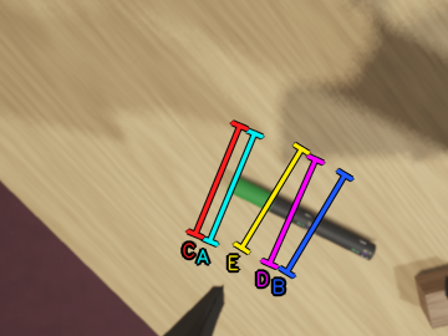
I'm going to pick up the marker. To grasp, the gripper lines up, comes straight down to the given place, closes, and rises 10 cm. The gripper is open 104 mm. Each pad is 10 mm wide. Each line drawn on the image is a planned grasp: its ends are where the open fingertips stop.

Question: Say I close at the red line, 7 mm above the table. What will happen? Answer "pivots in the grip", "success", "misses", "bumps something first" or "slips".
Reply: misses
